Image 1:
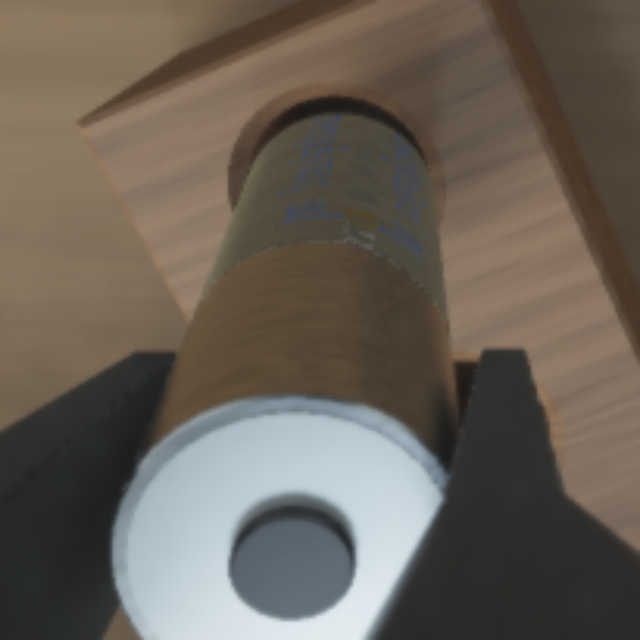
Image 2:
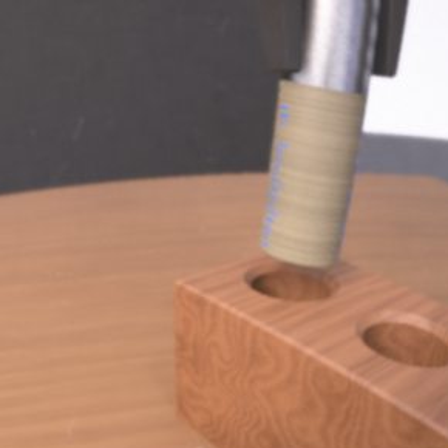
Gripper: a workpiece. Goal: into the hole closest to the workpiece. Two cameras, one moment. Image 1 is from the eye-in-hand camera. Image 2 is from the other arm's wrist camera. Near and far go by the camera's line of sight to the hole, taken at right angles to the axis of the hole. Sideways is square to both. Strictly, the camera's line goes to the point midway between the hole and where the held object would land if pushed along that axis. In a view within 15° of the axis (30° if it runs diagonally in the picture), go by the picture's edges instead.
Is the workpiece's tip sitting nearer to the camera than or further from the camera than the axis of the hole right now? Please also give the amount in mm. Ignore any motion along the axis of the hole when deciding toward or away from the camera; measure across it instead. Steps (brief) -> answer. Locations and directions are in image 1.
Image 1: tip at (341, 204), hole at (337, 189)
Image 2: tip at (298, 252), hole at (291, 280)
Let g be the gap along the axis, d the offset away from image 1's camera, and s the offset to the right in image 1
s ≈ 1.2 mm
In image 1 it looks 1.3 mm out along the axis: 0.32 g + 0.95 d - 0.01 s = 1.3
In image 2 it looks 7.3 mm out along the axis: 0.92 g - 0.39 d - 0.01 s = 7.3
Solving: g = 7.5 mm, d = -1.1 mm
Answer: nearer, 1.1 mm
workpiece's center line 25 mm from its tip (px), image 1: (330, 284)
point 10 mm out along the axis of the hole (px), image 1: (323, 215)
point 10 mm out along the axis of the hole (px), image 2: (294, 244)
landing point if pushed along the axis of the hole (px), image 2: (296, 279)
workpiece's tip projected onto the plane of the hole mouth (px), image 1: (350, 185)
